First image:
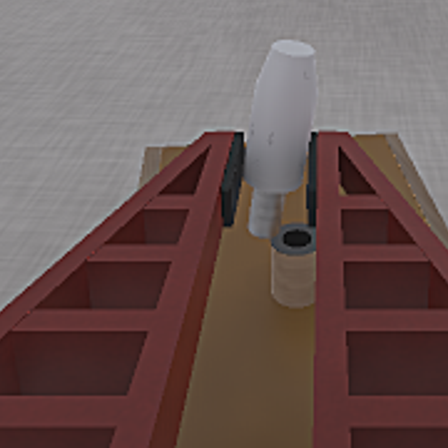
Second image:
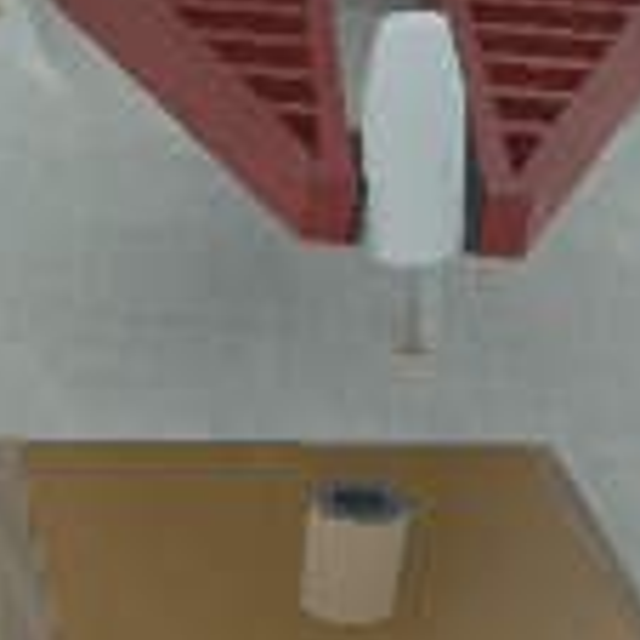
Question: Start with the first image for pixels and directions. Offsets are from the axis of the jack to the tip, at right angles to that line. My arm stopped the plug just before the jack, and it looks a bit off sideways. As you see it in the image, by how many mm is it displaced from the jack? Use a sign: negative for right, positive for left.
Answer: +6.1 mm

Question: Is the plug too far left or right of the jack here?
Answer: left

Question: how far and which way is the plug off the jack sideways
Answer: 6.1 mm left

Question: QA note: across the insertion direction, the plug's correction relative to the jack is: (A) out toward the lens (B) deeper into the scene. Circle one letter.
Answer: B

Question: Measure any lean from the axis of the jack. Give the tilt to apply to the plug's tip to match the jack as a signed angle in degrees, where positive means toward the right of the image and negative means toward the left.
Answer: +9°

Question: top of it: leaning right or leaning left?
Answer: right
